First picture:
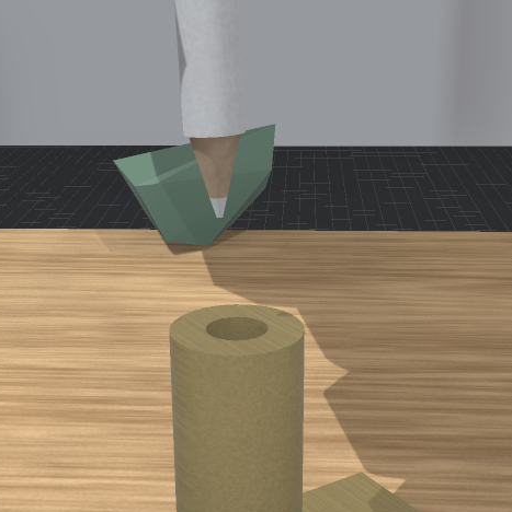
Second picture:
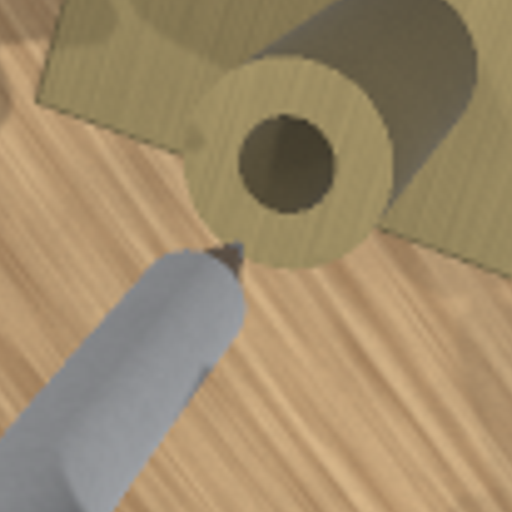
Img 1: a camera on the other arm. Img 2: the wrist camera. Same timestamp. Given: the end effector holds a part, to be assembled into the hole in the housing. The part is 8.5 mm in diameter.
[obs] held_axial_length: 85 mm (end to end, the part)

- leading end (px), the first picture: (219, 217)
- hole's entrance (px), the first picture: (236, 328)
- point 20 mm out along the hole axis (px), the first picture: (235, 195)
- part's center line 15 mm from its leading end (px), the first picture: (213, 110)
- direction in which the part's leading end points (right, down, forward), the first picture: [0.06, 0.96, 0.28]
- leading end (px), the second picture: (238, 246)
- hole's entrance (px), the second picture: (286, 164)
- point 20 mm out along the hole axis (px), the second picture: (221, 226)
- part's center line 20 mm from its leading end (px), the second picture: (156, 346)
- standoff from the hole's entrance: 16 mm
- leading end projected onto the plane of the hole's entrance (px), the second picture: (289, 193)
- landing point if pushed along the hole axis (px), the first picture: (221, 324)

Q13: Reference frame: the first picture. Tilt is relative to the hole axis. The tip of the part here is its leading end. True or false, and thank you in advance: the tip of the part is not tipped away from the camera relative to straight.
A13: True

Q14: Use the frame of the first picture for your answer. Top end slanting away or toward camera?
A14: away

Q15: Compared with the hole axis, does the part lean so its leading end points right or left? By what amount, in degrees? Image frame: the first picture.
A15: right, 2.4 degrees

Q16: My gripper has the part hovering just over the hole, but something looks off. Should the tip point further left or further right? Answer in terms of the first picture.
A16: Further left.

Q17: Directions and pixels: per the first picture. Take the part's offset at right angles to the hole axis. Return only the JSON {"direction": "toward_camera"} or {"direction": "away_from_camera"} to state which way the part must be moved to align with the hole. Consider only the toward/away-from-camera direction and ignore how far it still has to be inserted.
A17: {"direction": "toward_camera"}

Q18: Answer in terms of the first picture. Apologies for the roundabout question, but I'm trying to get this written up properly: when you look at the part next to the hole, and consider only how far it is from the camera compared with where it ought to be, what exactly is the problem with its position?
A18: It's too far from the camera

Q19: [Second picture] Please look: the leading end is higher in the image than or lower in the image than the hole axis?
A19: lower

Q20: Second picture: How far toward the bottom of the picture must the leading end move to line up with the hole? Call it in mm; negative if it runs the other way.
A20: -3
